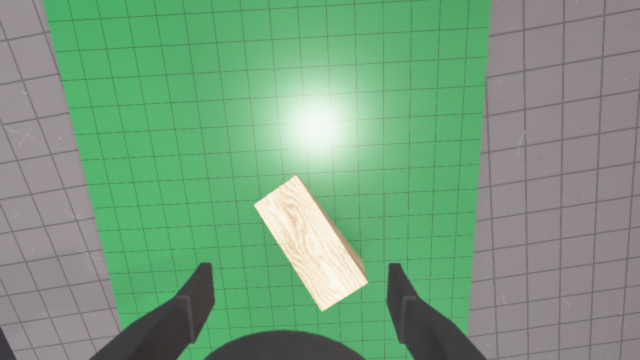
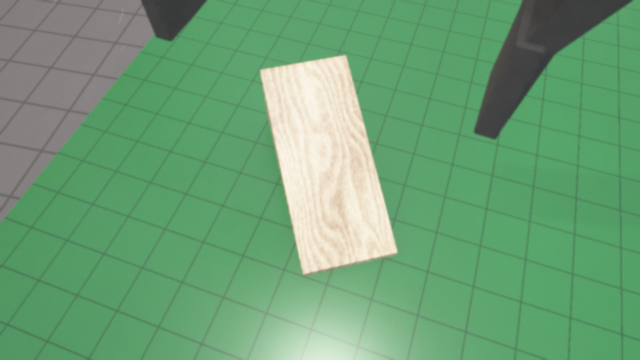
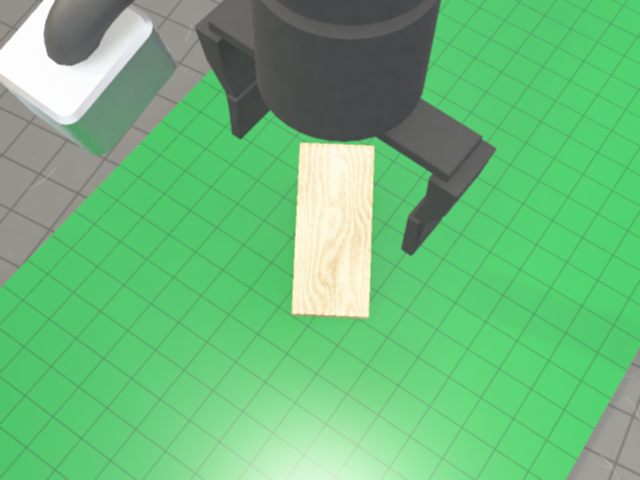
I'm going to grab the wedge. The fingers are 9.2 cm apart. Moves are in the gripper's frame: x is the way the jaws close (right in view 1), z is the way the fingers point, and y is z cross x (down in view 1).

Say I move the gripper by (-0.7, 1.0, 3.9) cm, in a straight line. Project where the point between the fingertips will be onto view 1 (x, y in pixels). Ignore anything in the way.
(293, 263)

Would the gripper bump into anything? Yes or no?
No
